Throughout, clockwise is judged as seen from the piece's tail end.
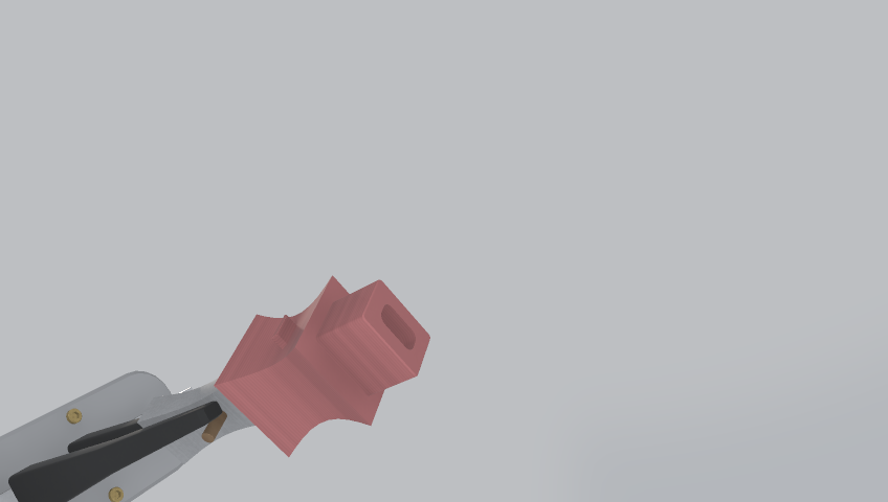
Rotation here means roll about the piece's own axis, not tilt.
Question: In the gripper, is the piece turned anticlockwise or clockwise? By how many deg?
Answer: clockwise, 23 deg

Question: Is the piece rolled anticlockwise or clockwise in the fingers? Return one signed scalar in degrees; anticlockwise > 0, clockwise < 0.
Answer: -23

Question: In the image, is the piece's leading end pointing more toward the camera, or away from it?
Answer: toward
